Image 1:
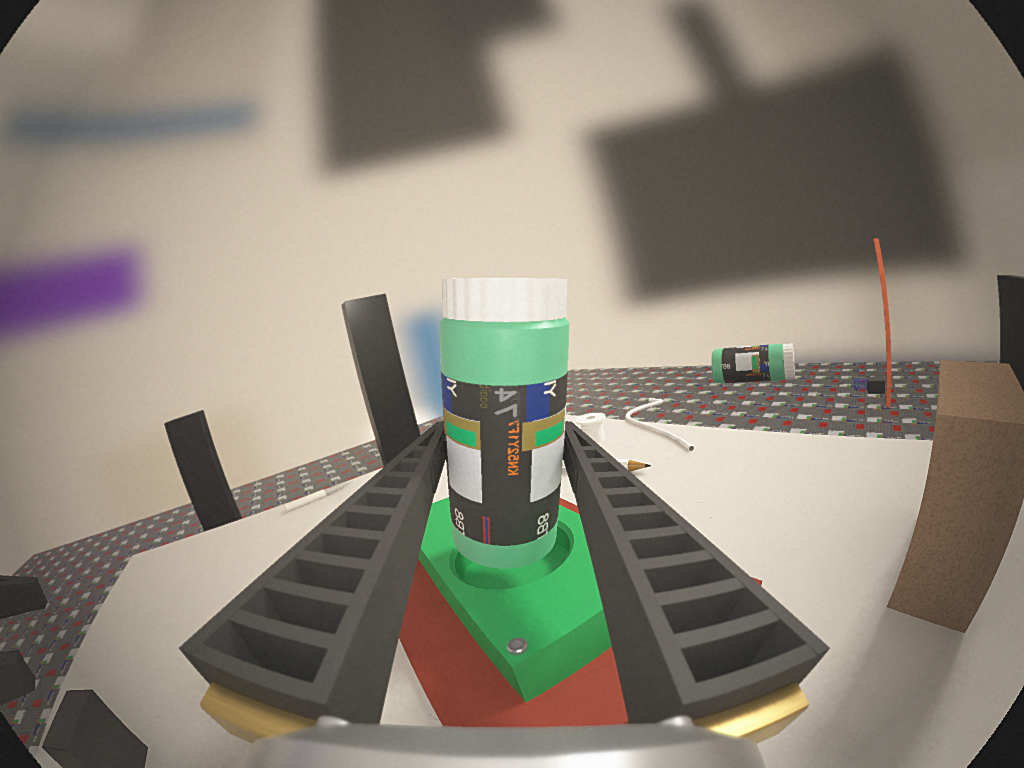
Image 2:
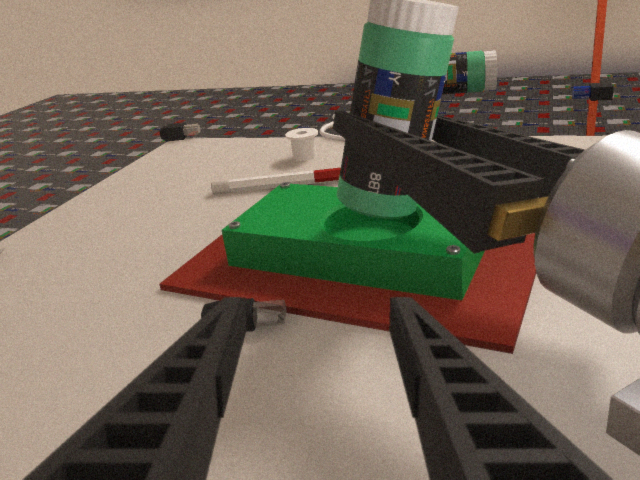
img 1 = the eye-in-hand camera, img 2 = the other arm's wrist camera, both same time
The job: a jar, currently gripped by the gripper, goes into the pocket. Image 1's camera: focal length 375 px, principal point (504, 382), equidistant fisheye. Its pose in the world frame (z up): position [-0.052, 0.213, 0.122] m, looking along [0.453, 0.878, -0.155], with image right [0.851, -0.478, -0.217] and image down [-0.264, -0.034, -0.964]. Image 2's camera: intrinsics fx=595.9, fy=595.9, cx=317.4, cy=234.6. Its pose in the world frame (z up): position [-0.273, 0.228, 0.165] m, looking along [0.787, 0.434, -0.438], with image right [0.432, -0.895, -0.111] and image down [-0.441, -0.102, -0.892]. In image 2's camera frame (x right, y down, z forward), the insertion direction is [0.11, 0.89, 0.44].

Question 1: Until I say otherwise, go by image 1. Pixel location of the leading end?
(504, 536)
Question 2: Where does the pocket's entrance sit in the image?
(510, 547)
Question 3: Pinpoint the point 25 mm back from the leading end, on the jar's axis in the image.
(504, 487)
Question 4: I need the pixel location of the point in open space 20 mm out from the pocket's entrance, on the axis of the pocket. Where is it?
(500, 510)
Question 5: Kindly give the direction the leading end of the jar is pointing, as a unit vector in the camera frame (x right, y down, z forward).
[0.00, 0.96, 0.28]
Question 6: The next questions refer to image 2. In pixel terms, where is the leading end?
(375, 203)
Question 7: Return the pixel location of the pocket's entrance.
(370, 217)
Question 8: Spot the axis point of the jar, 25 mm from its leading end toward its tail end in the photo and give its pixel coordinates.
(384, 159)
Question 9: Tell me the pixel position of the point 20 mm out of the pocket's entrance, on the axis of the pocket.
(368, 183)
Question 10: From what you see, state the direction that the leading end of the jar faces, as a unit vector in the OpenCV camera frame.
[-0.14, 0.90, 0.42]
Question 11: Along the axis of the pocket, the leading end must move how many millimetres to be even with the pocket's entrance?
10.0 mm
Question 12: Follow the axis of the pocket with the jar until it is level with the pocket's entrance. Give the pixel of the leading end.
(377, 220)
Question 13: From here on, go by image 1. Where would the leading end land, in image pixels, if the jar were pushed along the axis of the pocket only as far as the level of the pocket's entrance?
(509, 555)
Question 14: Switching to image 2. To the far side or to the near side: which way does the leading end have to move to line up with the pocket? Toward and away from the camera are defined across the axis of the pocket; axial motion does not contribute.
far side
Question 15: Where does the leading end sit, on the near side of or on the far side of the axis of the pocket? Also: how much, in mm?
5.0 mm to the near side
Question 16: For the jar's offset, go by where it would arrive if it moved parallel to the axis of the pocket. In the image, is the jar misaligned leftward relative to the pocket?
No
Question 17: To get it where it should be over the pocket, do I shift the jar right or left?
left
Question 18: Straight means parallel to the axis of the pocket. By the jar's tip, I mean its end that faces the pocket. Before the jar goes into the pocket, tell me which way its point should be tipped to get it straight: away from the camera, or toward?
Away
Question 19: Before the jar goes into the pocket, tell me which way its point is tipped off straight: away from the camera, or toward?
Toward
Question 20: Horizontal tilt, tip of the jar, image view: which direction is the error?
Left
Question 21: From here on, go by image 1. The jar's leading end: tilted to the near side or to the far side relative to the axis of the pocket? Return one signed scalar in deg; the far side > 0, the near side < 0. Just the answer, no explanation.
9
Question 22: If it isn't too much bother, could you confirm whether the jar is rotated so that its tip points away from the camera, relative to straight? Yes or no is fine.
Yes
